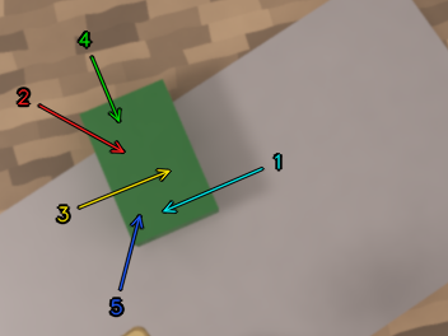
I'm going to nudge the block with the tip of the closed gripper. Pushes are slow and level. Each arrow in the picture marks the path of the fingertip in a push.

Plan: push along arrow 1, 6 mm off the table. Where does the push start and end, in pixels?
From (262, 168) to (164, 210)

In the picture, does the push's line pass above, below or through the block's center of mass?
Below it

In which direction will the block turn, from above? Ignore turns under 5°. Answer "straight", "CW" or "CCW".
CW
